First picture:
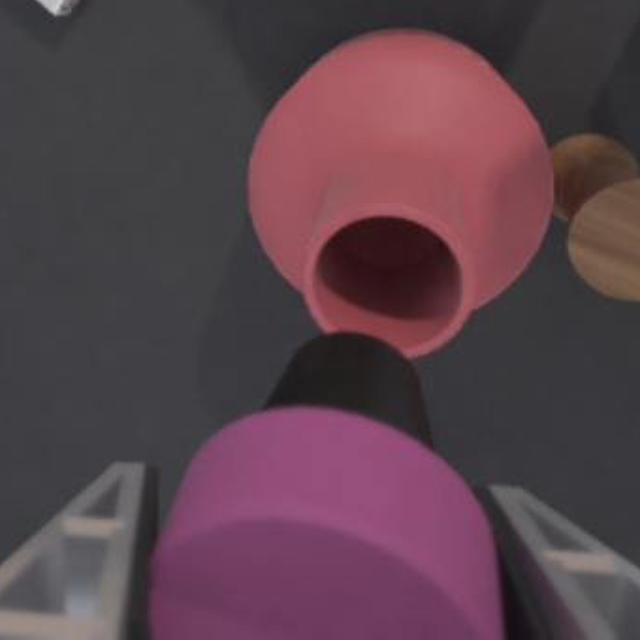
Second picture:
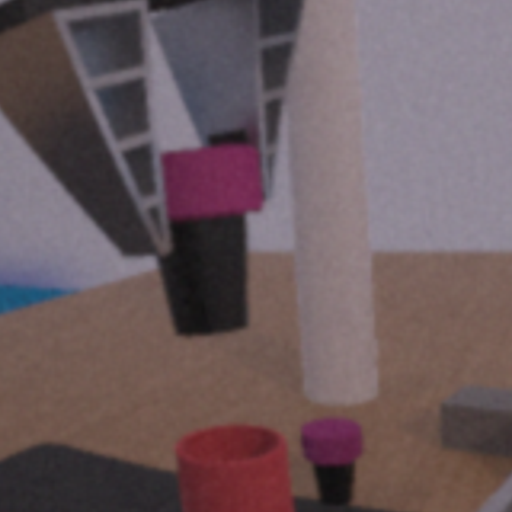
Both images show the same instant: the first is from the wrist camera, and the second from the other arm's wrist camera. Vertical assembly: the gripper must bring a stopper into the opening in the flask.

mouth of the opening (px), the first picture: (385, 284)
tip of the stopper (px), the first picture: (352, 389)
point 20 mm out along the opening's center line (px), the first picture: (381, 335)
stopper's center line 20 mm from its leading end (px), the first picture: (336, 489)
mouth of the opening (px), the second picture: (230, 442)
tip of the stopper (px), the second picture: (212, 329)
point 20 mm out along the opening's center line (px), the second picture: (222, 363)
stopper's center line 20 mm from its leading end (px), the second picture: (201, 246)
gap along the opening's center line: 26.7 mm
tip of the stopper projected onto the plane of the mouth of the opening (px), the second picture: (222, 435)
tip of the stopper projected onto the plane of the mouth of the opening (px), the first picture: (362, 311)
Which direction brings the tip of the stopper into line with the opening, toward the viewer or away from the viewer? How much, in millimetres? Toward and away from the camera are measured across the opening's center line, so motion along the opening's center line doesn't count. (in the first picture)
5.3 mm toward
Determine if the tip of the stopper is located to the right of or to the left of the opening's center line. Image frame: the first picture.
left
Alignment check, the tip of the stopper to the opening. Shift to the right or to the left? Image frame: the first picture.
right
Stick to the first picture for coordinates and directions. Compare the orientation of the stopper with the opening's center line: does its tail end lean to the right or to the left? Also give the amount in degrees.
1° left
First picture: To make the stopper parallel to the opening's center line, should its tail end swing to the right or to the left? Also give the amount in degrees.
1° right
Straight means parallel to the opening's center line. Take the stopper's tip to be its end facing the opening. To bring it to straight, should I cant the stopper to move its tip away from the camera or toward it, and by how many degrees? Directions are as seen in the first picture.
Tip away from the camera, 6°
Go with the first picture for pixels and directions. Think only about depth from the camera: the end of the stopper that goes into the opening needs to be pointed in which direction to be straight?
Away from the camera
